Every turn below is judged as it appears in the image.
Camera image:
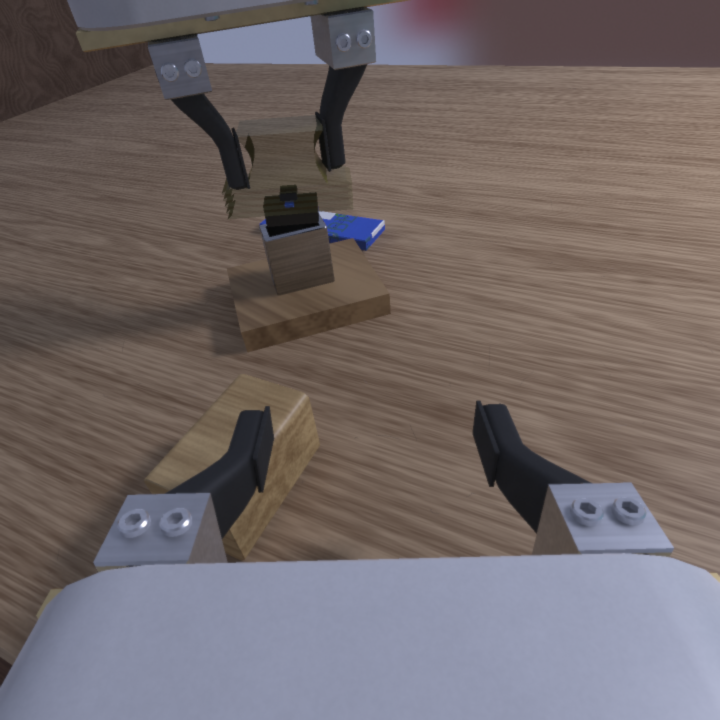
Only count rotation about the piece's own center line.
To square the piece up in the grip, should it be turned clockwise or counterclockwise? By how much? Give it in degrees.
12.8 deg counterclockwise
